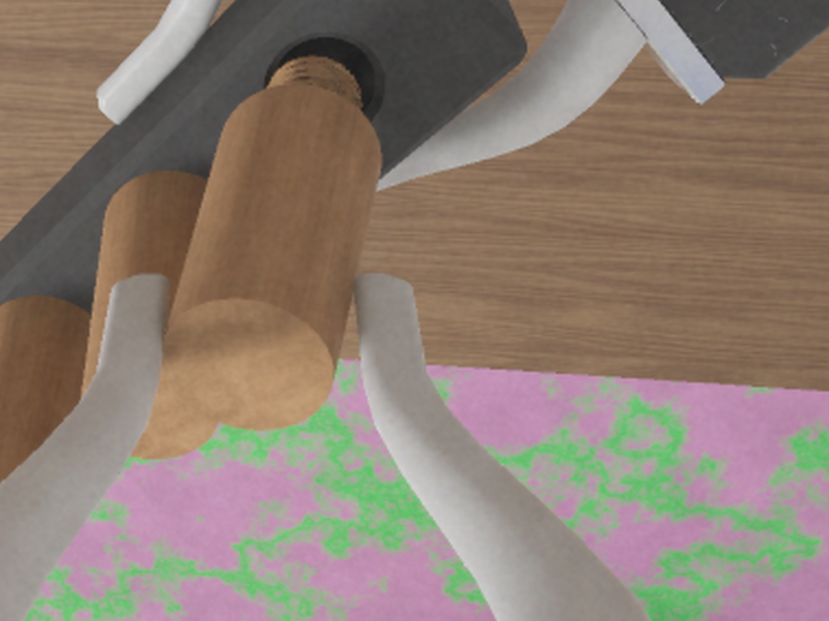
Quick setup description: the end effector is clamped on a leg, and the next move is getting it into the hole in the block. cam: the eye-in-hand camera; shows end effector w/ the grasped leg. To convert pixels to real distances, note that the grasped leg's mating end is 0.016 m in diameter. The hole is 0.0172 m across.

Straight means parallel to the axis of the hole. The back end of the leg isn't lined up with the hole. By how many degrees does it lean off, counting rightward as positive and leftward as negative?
-9°
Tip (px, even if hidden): (314, 97)
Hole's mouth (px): (324, 89)
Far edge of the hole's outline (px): (327, 134)
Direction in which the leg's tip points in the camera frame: [0.18, -0.63, 0.76]
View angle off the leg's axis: 29 degrees
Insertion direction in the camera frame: [0.03, -0.62, 0.78]
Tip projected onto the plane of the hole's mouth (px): (314, 92)
